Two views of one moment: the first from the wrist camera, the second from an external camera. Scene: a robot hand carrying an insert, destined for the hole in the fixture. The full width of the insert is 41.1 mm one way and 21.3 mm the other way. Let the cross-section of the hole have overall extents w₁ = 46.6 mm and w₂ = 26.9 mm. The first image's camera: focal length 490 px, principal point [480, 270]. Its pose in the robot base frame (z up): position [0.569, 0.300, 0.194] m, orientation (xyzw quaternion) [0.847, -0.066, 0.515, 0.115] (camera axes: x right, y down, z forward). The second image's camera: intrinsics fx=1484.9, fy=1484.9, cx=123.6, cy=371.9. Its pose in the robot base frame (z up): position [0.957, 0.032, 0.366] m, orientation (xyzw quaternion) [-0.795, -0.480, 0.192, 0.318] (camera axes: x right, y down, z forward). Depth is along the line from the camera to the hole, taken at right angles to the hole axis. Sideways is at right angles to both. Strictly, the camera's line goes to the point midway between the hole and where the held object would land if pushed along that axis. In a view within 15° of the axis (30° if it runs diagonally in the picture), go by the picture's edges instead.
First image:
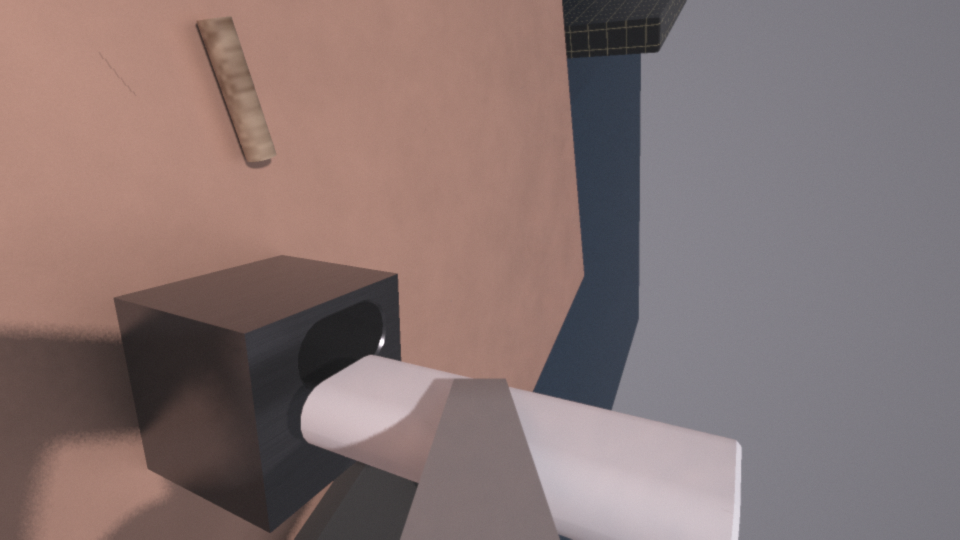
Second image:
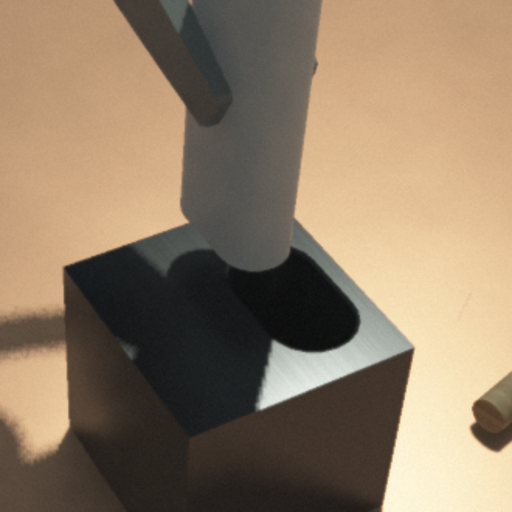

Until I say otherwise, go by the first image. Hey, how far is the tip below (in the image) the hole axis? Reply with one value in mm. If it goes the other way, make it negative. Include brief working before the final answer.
Tip at [344, 396], hole at [346, 343]
Gap along the axis ≈ 15.1 mm
Pushed straight in, it lands at [312, 386]
Its miss has a component of 50.6 px toward the bottom of the picture
Scale that way ≈ 2.79 px/mm
Offset = 50.6 / 2.79 = 18.1 mm
Answer: 18.1
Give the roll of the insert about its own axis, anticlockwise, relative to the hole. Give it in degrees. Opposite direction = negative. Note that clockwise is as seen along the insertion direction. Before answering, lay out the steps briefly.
Across its tip, its midline runs from [341, 371] to [347, 420]
Matched to the hole, that would run from [342, 371] to [346, 420]
So it's rolled about 1° anticlockwise
Answer: 1
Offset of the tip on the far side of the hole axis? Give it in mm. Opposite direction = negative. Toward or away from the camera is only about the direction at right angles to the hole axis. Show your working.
The first image: tip at [344, 396], hole at [346, 343]
The second image: tip at [233, 229], hole at [291, 296]
Let g be the gap along the axis, d the offset away from the first image's camera, and s the offset downward in the first image
s ≈ 18.2 mm
In the first image it looks 4.5 mm out along the axis: 0.77 g + 0.63 d - 0.04 s = 4.5
In the second image it looks 17.4 mm out along the axis: 0.73 g - 0.68 d - 0.03 s = 17.4
Solving: g = 15.1 mm, d = -10.2 mm
Answer: -10.2
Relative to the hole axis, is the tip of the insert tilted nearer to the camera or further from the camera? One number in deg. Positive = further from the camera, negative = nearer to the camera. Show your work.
If it were straight, the insert would be seen about 52° from end-on
It's seen about 51° from end-on
Its tail end leans 52 - 51 = 1° nearer to the camera, so its tip points further from the camera
Answer: 1
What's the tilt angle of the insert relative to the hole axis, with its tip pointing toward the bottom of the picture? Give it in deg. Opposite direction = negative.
1
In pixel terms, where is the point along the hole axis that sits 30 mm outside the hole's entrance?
[410, 359]
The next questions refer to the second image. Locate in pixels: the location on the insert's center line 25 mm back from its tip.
[240, 160]
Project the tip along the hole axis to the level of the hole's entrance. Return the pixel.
[231, 268]
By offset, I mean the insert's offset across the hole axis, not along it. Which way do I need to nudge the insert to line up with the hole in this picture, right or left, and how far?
Right, 18.3 mm
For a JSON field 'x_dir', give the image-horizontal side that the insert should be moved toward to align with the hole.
right
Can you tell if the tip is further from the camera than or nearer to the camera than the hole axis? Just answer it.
further
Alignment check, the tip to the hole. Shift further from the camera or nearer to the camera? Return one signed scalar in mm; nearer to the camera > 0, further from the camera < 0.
9.9
